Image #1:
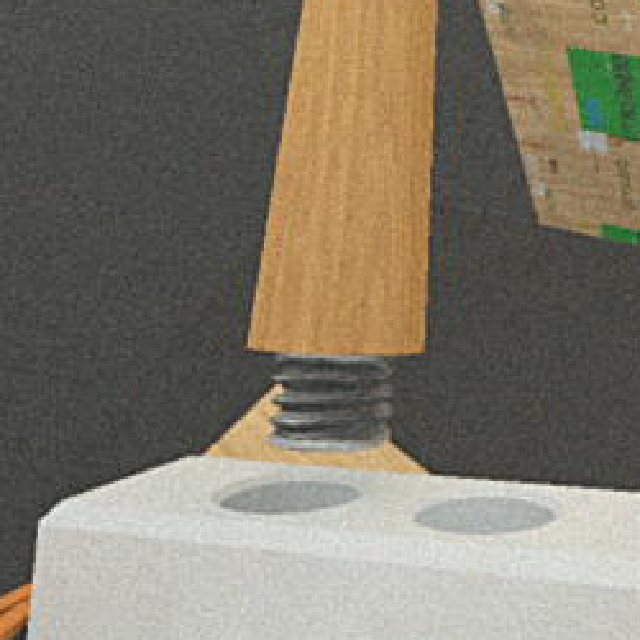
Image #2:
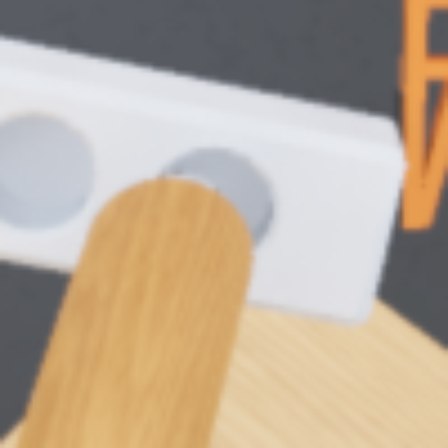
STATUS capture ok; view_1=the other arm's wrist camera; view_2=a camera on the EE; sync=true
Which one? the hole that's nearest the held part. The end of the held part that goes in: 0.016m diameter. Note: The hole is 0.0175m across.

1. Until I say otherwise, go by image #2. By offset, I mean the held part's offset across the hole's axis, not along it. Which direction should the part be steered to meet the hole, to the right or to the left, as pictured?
It should be steered to the right.
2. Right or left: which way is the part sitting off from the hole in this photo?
left
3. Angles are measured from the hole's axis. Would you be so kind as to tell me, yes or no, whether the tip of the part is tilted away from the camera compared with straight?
No
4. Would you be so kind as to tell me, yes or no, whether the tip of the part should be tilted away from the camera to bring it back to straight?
Yes
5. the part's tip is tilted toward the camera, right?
yes
